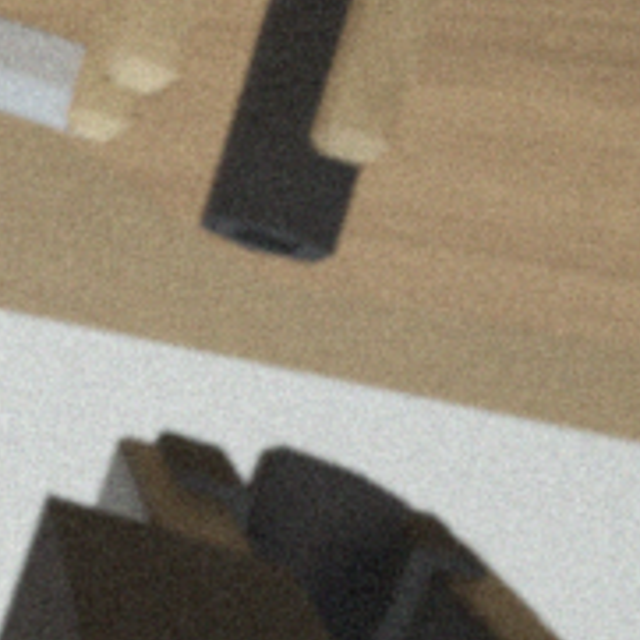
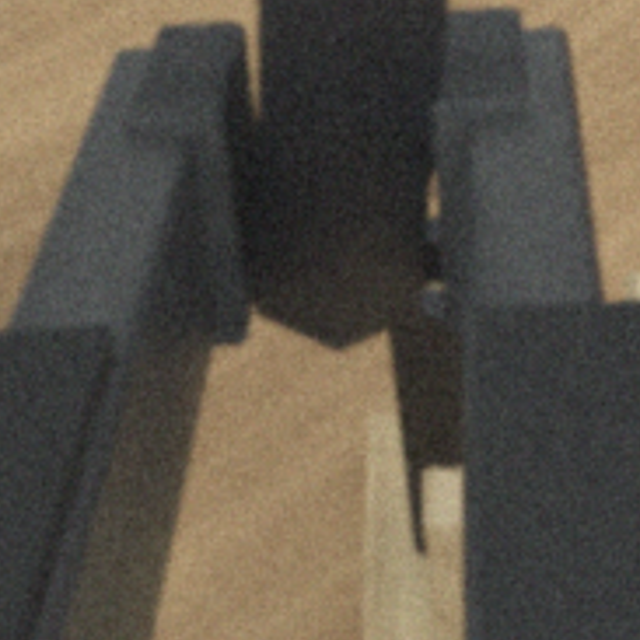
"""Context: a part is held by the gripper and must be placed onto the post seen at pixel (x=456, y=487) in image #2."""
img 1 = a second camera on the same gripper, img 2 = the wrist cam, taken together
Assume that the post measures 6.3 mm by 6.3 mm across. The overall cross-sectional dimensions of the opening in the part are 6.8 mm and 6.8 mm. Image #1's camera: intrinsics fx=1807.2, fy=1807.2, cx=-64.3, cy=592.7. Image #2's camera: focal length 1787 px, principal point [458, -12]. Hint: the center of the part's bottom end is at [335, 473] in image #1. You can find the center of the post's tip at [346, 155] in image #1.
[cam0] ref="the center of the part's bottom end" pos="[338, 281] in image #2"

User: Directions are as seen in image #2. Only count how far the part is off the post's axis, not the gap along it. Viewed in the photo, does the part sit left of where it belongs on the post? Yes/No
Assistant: Yes
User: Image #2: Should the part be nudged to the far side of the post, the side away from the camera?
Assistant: No
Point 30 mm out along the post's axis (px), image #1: [252, 457]
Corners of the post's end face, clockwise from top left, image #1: [312, 151], [328, 141], [380, 158], [362, 168]
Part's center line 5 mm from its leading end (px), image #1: [314, 521]
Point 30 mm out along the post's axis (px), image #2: [436, 274]
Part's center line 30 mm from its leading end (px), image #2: [350, 12]
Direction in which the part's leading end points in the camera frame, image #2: [-0.07, 0.77, 0.64]
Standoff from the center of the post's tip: 29 mm
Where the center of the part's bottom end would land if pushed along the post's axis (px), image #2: [367, 485]
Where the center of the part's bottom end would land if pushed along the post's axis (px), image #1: [426, 184]
